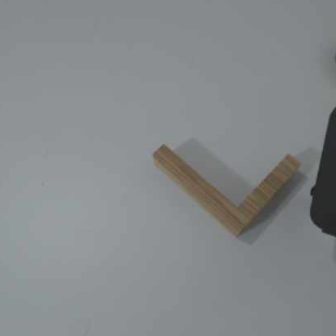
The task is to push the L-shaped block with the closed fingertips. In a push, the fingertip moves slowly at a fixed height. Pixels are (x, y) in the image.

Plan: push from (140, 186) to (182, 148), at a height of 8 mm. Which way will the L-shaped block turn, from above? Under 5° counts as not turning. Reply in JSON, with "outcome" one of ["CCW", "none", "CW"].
{"outcome": "CW"}
